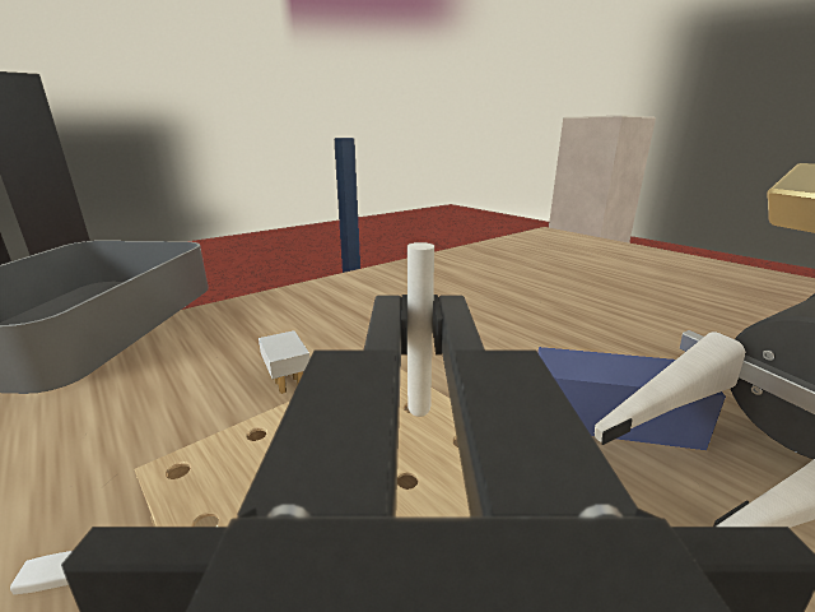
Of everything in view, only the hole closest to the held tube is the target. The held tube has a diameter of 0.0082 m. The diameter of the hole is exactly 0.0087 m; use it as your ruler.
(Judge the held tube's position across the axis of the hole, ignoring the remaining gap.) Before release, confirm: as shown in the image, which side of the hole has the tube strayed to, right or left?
Right
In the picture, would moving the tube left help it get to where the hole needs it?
Yes
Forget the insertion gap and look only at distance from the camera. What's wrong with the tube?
Too close to the camera.
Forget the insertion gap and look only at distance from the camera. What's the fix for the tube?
Move it away from the camera.
